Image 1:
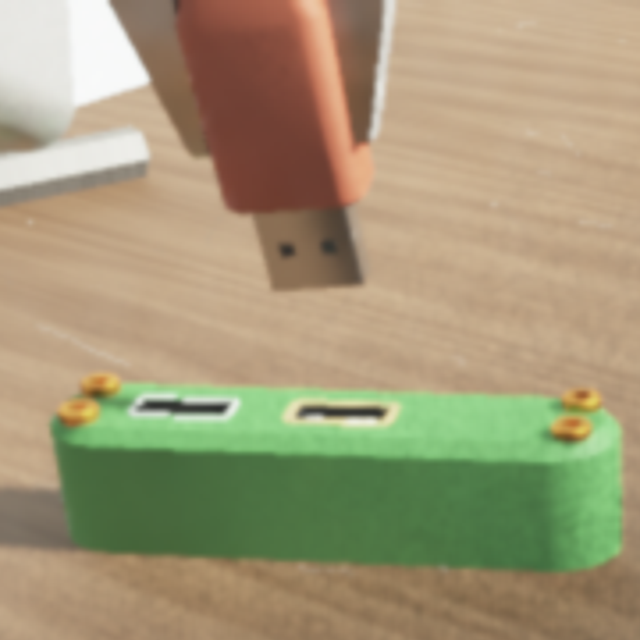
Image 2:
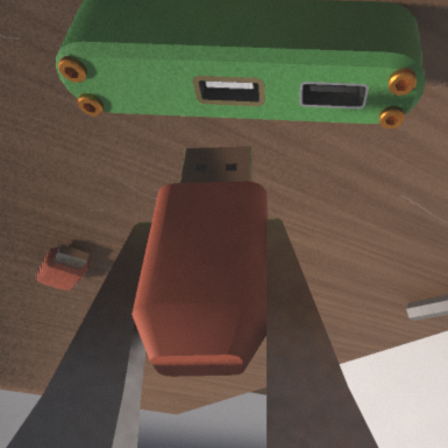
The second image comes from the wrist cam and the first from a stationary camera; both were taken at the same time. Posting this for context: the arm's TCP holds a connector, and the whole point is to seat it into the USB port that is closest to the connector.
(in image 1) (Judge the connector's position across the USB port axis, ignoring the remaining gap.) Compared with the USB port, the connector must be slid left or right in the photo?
Right
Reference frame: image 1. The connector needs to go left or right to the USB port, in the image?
Right
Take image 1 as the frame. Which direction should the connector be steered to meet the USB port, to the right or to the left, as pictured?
It should be steered to the right.
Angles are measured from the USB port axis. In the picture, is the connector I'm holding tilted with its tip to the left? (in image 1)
No
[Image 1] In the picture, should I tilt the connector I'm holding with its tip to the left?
Yes
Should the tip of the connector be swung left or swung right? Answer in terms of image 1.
It should be swung left.
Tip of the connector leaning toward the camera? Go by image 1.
No
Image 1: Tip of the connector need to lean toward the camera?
Yes
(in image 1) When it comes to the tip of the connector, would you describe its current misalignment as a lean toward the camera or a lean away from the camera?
Away
